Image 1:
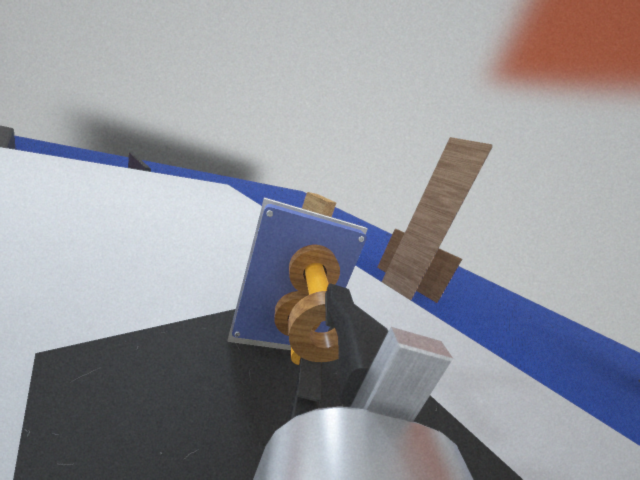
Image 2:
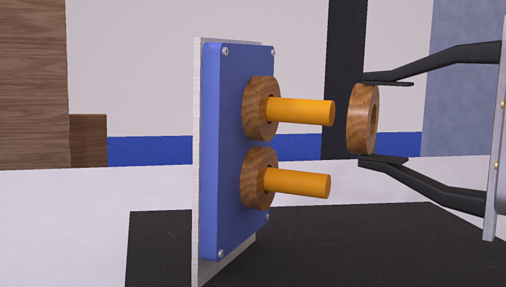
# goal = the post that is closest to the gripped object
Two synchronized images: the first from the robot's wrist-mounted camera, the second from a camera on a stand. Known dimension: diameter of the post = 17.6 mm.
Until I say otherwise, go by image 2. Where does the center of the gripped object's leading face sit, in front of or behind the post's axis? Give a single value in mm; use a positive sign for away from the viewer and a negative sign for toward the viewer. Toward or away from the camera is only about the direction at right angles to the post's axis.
-1.2
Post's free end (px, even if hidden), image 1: [322, 303]
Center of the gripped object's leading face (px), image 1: [323, 319]
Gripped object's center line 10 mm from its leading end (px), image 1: [326, 330]
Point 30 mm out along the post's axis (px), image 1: [330, 334]
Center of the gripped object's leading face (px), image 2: [353, 118]
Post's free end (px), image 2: [332, 113]
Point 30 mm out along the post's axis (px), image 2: [376, 116]
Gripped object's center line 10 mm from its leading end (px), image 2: [368, 119]
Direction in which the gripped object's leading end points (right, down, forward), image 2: [-0.92, -0.11, 0.37]
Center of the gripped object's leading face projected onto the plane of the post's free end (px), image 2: [331, 116]
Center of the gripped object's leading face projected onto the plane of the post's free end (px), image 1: [320, 305]
